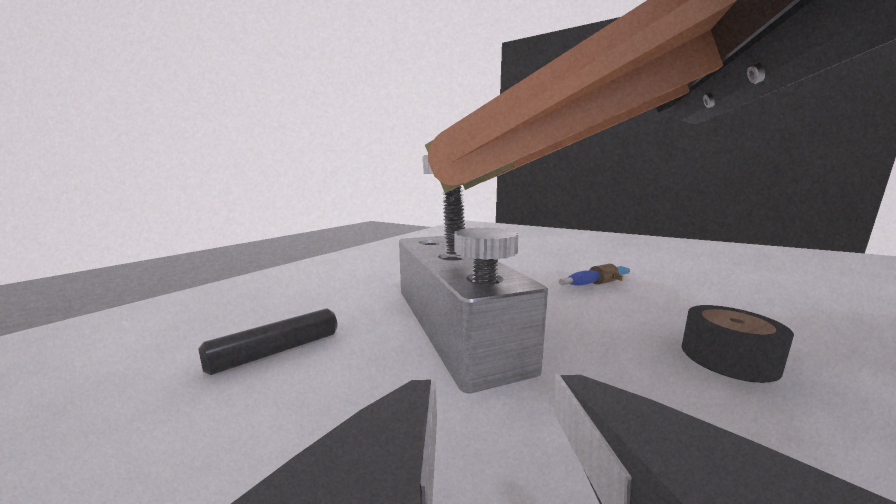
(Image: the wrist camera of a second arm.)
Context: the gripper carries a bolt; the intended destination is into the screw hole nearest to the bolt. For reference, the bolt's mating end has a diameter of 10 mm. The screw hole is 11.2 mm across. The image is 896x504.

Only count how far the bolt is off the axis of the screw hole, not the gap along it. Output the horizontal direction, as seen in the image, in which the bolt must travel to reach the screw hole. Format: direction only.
left

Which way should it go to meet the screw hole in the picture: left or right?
Left

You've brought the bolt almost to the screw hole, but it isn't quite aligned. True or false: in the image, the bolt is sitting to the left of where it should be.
False

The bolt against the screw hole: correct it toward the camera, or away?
away

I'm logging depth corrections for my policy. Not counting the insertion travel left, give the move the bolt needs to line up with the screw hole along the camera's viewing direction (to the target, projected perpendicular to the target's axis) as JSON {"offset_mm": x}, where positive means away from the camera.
{"offset_mm": 11.8}

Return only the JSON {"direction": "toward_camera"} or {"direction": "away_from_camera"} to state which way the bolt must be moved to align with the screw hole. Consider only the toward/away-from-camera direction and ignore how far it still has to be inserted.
{"direction": "away_from_camera"}

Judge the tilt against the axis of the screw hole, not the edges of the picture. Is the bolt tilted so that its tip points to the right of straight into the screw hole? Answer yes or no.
yes
